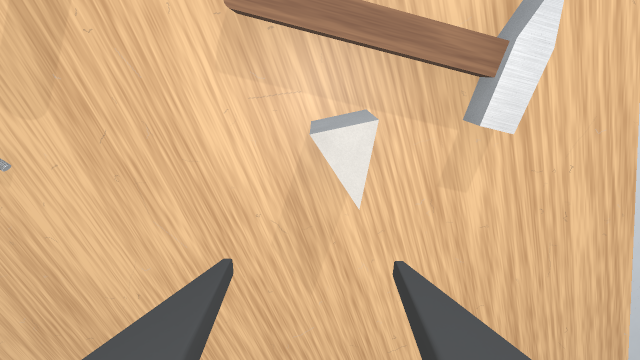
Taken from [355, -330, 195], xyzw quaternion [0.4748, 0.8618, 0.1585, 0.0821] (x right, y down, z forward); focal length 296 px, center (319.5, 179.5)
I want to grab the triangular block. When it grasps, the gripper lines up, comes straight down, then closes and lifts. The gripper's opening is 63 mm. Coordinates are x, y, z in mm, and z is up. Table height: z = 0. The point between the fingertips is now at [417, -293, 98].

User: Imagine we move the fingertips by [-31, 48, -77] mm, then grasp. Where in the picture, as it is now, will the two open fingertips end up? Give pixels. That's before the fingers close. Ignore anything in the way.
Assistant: [355, 189] and [453, 191]

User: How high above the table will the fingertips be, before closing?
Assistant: 21 mm

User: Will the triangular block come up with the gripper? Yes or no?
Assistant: No

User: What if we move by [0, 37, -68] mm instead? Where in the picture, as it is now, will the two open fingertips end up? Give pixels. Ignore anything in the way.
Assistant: [315, 225] and [414, 226]

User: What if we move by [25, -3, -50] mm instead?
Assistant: [232, 239] and [342, 240]

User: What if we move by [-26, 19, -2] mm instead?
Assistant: [308, 235] and [471, 238]

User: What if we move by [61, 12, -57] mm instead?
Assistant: [231, 285] and [330, 286]
